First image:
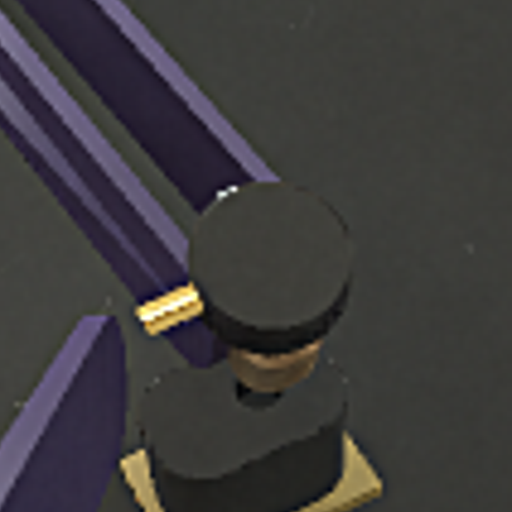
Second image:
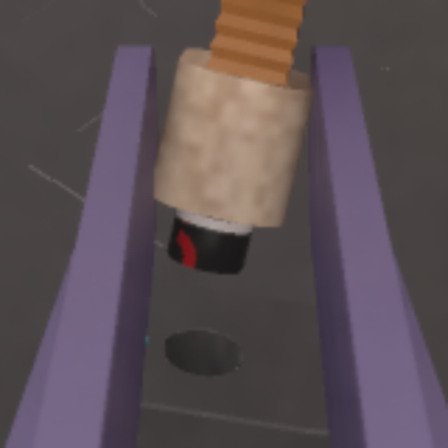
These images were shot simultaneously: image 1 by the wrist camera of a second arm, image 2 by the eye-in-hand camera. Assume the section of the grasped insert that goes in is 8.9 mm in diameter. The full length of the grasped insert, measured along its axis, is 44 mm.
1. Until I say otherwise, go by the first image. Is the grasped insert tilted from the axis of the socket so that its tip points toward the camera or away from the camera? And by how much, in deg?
away, 19°
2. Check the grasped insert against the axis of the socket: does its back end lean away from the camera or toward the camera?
toward
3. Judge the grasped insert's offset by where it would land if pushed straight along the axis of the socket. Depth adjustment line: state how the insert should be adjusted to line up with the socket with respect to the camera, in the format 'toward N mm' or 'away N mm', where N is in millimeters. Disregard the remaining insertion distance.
toward 1.2 mm
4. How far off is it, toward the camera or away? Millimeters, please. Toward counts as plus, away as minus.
-1.2 mm
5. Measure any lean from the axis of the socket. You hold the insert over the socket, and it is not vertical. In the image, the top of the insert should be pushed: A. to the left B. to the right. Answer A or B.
A
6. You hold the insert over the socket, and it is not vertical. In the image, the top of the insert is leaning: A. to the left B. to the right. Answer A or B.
B
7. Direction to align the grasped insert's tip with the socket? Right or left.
left
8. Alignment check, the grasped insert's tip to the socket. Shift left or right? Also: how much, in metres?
left, 0.0007 m
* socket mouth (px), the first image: (258, 388)
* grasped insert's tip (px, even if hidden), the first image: (259, 344)
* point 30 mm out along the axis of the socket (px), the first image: (251, 288)
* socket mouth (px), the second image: (203, 351)
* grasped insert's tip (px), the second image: (204, 262)
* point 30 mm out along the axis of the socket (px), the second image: (233, 123)
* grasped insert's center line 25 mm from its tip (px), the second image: (254, 47)
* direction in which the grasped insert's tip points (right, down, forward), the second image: [-0.22, 0.97, 0.11]
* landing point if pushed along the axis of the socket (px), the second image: (192, 353)
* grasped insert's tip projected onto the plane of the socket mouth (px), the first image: (262, 382)
